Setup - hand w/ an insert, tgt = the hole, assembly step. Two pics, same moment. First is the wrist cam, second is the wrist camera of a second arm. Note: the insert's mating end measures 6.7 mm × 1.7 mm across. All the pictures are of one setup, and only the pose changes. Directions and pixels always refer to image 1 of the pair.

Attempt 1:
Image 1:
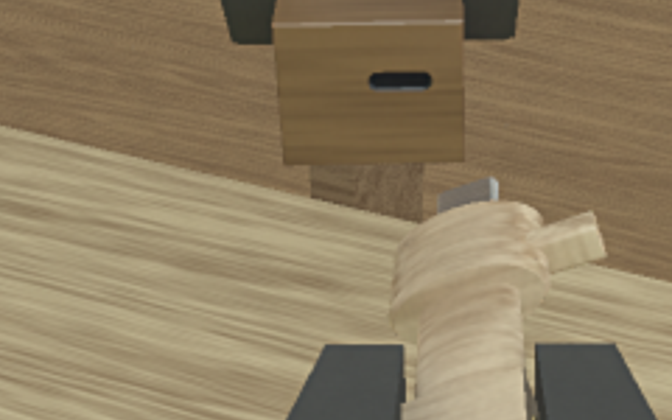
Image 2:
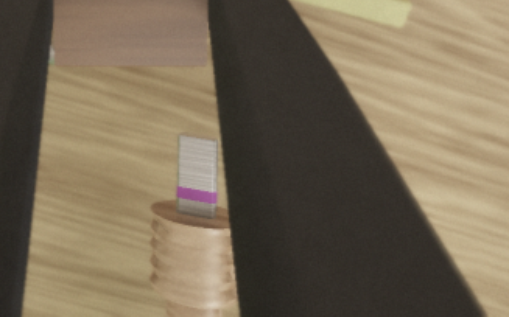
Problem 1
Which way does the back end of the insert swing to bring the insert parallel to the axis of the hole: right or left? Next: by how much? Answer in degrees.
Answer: right, 1°
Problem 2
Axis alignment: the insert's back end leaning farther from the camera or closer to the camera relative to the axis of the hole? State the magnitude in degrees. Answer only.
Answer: closer, 9°
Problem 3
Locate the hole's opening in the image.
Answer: (400, 81)
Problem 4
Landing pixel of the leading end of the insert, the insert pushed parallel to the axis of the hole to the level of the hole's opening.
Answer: (464, 108)

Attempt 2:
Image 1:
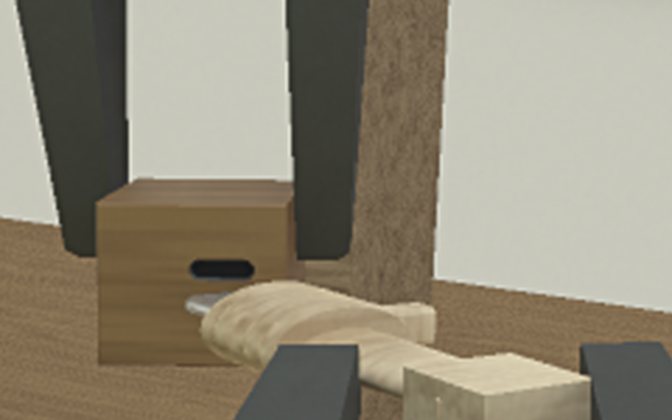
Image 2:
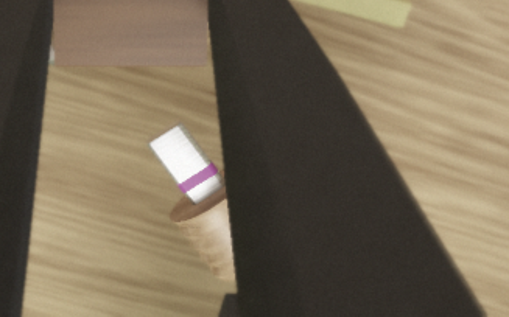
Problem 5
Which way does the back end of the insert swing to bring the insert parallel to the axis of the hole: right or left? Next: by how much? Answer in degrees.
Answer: left, 35°
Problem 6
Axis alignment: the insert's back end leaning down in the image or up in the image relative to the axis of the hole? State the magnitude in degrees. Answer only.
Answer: up, 1°
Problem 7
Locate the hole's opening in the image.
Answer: (221, 270)
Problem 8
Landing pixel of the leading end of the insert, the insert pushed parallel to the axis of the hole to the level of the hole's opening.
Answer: (235, 273)
